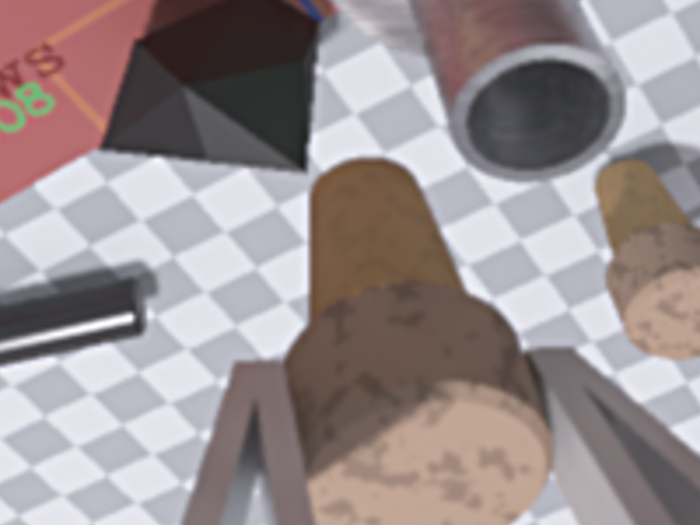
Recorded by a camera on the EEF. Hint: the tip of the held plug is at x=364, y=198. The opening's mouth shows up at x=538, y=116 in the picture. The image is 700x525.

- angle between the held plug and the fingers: 23°

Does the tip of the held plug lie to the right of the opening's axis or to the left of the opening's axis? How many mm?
left, 21.7 mm

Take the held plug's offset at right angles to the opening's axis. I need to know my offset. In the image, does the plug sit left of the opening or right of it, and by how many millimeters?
Left of it, 21.7 mm
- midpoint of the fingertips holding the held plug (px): x=404, y=388
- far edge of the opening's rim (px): x=552, y=168
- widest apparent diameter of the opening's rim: 148 px
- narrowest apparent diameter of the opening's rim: 109 px
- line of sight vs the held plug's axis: 47°
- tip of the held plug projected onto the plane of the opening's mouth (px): x=353, y=149
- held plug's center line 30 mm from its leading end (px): x=420, y=457
